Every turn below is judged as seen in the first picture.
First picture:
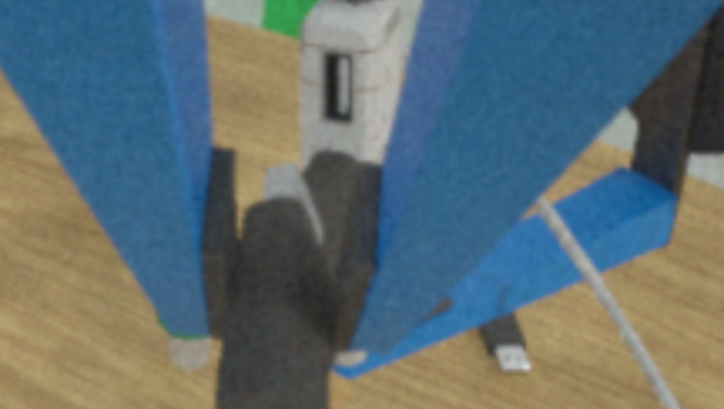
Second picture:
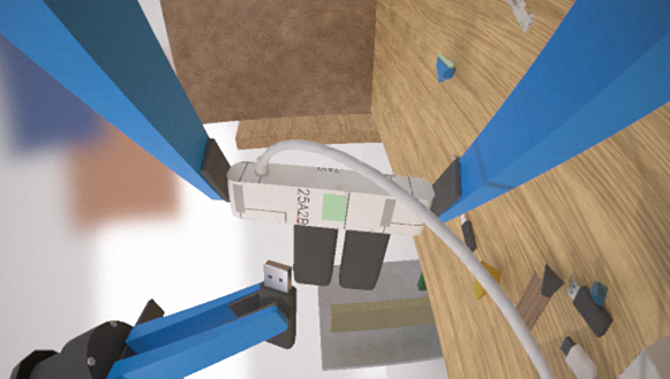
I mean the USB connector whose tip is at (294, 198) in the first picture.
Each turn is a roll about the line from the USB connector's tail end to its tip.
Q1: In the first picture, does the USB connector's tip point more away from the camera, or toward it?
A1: Away

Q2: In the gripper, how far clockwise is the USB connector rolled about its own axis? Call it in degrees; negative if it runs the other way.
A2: -24
